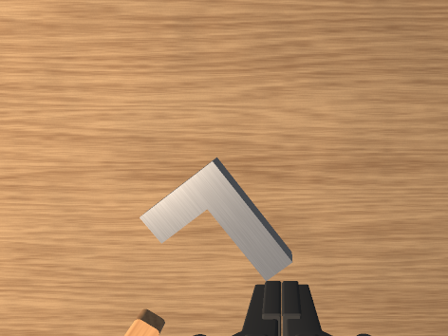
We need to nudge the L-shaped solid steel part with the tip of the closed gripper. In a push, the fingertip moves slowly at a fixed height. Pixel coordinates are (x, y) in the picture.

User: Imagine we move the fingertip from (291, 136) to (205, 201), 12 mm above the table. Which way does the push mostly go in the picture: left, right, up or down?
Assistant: left

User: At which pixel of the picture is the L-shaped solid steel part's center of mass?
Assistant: (221, 215)

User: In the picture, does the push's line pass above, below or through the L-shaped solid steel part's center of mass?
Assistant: Above it

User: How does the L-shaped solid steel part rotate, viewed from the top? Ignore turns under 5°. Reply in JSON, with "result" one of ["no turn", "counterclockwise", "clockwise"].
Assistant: {"result": "counterclockwise"}
